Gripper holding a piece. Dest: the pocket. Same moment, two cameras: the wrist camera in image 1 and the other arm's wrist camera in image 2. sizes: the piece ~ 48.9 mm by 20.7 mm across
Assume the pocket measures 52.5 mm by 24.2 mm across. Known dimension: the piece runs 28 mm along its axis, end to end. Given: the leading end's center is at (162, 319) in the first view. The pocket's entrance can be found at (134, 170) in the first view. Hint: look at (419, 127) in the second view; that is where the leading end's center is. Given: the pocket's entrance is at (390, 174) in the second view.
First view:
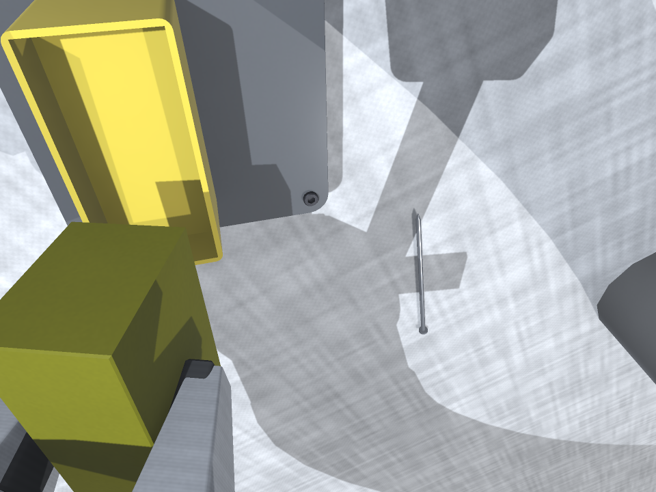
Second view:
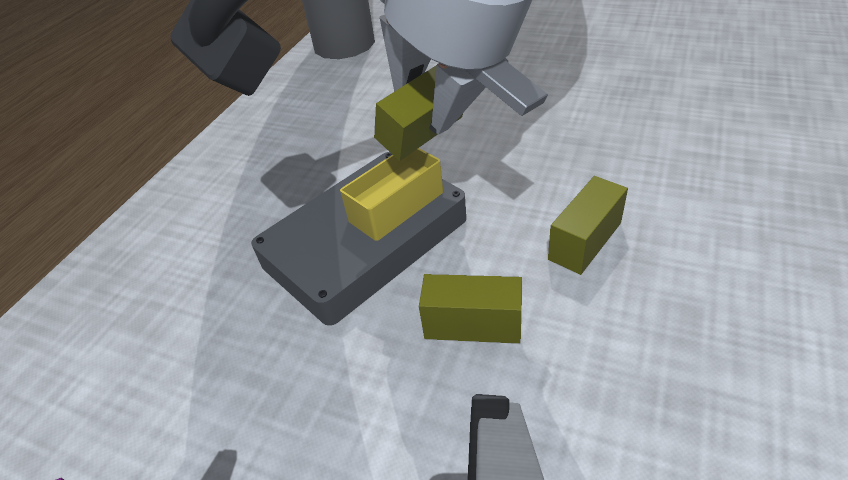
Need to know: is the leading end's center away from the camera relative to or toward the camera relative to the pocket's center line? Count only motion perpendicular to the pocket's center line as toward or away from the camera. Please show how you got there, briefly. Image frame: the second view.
The second view: leading end at (419, 127), pocket at (390, 174)
The first view: leading end at (162, 319), pocket at (134, 170)
Let g be the gap along the axis, d the offset away from the second view's camera, and s the offset to the right in the second view
s ≈ 19.7 mm
In the second view it looks 23.1 mm out along the axis: 0.79 g + 0.62 d - 0.02 s = 23.1
In the first view it looks 8.8 mm across the axis (right is positive): 0.96 d - 0.28 s = 8.8
Solving: g = 18.0 mm, d = 14.9 mm
Answer: Away
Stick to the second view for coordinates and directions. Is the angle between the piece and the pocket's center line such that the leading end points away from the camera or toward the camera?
Away
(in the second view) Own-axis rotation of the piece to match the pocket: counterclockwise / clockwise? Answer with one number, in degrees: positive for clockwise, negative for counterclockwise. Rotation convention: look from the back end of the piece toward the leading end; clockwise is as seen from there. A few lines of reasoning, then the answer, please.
Across its leading end, its midline runs from (406, 116) to (431, 139)
Matched to the pocket, that would run from (406, 116) to (431, 139)
So it's rolled about 0°
Answer: 0
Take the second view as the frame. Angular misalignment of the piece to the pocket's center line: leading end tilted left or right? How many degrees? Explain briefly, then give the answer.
Leading end at (419, 127)
20 mm back along its center line: (422, 103)
If it were straight, that would be at (414, 96)
The difference has a component of 6.6 px right
At about 1.87 px/mm, that's 6.6 / 1.87 = 3.5 mm
Its back end leans asin(3.5 / 20) = 10° that way, so its leading end points left
Answer: Left, 10°
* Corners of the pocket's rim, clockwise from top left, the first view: (7, 39), (164, 25), (218, 257), (113, 275)
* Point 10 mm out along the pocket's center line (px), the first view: (131, 198)
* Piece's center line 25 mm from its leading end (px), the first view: (104, 432)
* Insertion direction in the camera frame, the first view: [-0.24, -0.63, 0.74]
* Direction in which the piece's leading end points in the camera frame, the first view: [0.10, -0.62, 0.78]
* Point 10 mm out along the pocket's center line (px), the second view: (388, 160)
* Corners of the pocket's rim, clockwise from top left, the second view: (341, 189), (409, 145), (438, 160), (369, 208)
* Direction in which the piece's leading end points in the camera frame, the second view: [-0.11, 0.48, 0.87]
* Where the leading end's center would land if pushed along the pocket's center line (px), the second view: (422, 153)
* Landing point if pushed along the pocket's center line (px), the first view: (163, 261)
